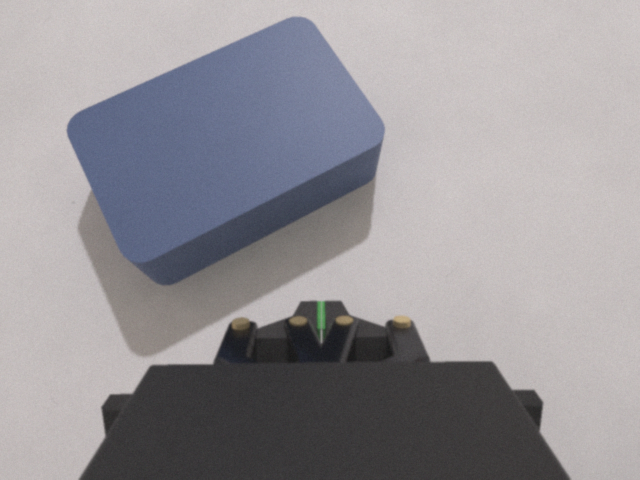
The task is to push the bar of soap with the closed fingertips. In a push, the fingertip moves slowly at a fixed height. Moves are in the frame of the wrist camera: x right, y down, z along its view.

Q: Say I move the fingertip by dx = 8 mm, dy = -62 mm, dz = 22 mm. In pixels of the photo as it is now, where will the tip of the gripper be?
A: [342, 141]

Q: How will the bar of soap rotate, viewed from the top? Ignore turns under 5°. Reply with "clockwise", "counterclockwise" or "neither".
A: counterclockwise

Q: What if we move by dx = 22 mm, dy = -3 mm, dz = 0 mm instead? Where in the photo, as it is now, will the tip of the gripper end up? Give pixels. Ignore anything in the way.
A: [393, 317]
